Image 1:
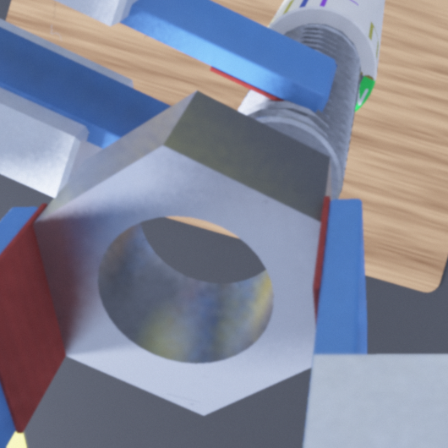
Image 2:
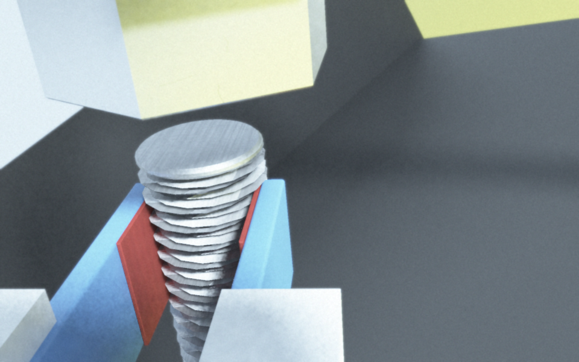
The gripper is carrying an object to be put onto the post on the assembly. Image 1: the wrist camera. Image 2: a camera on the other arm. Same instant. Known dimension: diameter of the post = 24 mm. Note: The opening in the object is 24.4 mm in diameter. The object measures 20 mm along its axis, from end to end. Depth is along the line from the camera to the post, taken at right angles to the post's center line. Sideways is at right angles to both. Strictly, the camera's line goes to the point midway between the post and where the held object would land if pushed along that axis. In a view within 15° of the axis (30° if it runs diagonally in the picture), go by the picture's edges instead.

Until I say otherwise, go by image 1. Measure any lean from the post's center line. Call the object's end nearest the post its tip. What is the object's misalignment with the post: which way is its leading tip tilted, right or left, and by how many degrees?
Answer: Left, 2 degrees

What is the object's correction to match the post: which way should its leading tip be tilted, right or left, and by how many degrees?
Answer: Right, 2 degrees

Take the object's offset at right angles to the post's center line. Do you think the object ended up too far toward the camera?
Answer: No

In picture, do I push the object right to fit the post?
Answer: Yes

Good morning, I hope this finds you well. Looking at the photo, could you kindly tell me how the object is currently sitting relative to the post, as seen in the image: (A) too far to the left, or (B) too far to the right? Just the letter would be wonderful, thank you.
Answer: A
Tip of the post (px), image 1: (276, 179)
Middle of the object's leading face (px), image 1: (213, 220)
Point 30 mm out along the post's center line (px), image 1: (244, 272)
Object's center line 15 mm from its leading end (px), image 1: (193, 272)
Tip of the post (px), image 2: (198, 141)
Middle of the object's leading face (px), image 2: (197, 72)
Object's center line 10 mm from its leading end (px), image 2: (186, 5)
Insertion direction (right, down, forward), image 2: [0.08, 0.88, 0.47]
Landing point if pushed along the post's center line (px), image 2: (211, 158)
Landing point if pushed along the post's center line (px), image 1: (232, 180)

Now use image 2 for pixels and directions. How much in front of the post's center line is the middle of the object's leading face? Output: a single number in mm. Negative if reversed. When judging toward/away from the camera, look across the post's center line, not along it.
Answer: 8

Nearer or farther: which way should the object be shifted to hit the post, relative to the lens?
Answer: Farther
